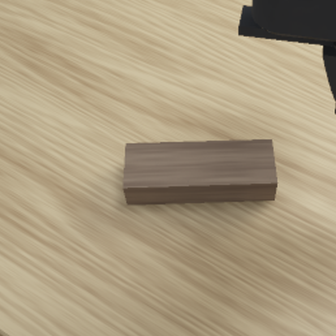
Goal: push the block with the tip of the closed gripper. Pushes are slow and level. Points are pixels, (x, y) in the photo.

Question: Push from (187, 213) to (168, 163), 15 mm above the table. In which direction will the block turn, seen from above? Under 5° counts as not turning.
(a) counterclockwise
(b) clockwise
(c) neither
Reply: b

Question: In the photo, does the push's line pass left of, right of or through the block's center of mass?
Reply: Left of it

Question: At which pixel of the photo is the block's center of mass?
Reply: (200, 171)

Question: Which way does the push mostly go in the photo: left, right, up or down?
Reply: up
